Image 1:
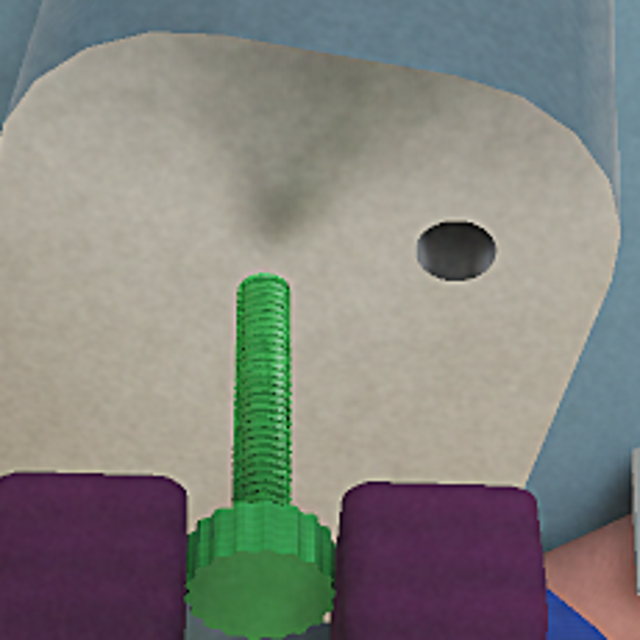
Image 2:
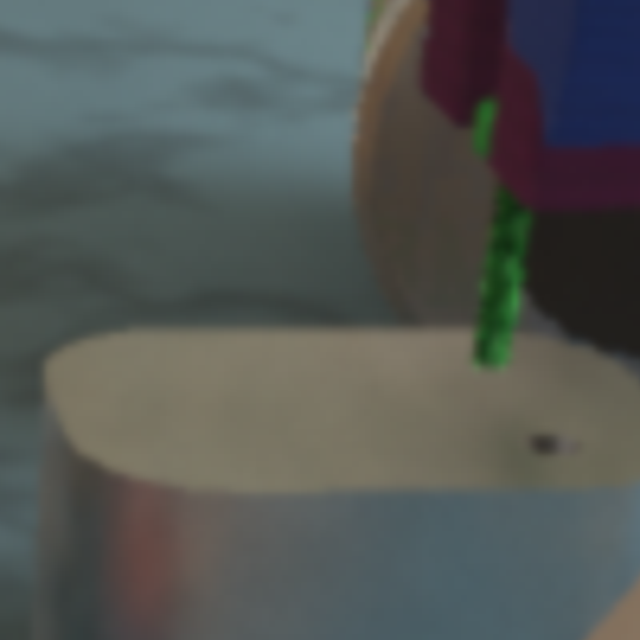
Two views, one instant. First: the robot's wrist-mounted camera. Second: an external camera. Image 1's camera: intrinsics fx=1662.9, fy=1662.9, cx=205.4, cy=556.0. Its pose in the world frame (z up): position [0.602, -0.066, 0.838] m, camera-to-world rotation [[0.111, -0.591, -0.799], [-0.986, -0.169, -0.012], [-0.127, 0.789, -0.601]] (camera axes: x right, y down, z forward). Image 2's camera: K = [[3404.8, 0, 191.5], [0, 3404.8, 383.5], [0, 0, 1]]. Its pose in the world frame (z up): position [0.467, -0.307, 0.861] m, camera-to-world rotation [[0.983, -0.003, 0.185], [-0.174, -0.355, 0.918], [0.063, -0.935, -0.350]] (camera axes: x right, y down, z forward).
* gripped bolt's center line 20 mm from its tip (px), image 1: [260, 586]
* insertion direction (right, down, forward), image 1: [0.13, -0.79, 0.60]
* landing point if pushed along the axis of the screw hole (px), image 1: [269, 254]
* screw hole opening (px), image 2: [551, 444]
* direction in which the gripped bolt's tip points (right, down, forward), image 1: [0.03, -0.79, 0.61]
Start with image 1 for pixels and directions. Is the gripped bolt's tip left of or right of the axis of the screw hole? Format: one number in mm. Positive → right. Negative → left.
-10.1
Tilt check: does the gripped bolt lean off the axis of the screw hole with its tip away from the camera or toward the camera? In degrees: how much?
0°
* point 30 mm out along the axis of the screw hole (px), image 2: [592, 59]
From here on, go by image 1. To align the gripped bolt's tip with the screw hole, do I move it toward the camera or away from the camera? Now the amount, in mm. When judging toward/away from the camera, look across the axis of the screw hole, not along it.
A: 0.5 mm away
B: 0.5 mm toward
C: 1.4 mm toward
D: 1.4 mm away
C
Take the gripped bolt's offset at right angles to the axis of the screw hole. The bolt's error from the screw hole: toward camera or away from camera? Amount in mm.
Away from camera, 1.4 mm.
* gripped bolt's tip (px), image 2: [489, 362]
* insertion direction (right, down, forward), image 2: [-0.06, 0.93, 0.35]
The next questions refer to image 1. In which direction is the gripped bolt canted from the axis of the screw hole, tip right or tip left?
left
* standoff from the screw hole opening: 3.0 mm
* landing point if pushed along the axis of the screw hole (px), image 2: [485, 397]
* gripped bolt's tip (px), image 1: [264, 291]
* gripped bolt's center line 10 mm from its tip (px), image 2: [506, 244]
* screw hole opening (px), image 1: [455, 251]
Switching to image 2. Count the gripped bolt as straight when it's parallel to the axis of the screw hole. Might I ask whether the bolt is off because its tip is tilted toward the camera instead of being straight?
No
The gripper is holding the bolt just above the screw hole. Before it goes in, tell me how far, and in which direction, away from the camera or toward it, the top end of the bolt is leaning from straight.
5 degrees, toward the camera
